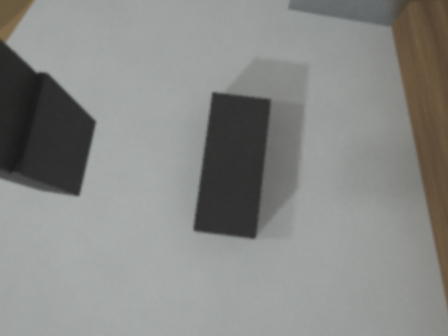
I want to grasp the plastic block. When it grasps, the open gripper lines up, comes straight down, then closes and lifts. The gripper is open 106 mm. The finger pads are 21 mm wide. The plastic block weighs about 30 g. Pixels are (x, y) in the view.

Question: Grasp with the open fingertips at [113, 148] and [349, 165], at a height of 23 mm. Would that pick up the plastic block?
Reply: No.
